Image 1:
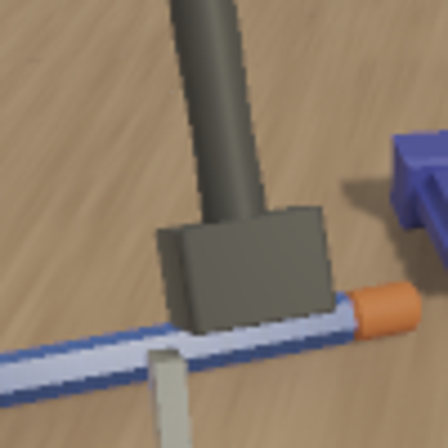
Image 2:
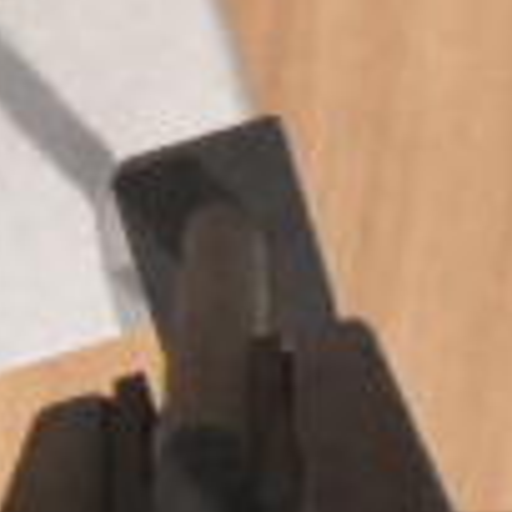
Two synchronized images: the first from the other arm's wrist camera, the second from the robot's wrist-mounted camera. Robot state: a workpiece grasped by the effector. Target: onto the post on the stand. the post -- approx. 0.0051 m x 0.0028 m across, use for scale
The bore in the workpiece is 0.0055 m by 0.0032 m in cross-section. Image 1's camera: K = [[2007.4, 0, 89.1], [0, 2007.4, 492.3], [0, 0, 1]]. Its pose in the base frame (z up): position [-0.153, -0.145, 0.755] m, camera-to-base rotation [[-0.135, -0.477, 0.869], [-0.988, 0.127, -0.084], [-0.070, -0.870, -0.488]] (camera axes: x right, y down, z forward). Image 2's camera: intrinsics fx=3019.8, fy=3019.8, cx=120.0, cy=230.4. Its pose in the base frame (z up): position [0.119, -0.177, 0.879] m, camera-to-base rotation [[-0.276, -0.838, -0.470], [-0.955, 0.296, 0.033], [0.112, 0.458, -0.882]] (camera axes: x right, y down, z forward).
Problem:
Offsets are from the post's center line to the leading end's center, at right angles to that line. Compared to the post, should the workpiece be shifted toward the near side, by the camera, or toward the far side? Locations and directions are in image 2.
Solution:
Toward the far side, 3.7 mm.
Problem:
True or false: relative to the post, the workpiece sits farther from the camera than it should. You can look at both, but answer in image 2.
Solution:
False
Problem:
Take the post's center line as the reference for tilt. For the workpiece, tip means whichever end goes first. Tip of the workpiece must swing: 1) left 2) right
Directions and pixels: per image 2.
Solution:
1
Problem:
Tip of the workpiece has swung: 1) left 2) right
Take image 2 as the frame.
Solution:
2
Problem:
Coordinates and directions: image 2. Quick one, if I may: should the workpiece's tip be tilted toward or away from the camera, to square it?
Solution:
Toward
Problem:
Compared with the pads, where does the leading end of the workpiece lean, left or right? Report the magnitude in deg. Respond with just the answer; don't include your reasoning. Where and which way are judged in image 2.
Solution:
0.0 deg
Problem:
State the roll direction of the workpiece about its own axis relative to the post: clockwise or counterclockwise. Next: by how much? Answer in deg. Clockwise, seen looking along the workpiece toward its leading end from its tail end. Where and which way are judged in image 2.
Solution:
0.0 deg
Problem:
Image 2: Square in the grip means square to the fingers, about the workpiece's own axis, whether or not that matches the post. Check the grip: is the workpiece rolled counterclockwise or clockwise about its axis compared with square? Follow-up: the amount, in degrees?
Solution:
0.0 deg
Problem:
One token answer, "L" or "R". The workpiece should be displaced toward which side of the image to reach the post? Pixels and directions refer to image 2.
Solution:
L
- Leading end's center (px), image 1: (250, 319)
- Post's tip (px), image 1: (164, 355)
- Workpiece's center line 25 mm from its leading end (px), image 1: (207, 40)
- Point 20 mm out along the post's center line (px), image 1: (144, 128)
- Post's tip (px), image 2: (129, 298)
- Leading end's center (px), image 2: (225, 233)
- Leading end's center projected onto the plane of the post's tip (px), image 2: (224, 227)
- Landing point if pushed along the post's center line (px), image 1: (252, 336)
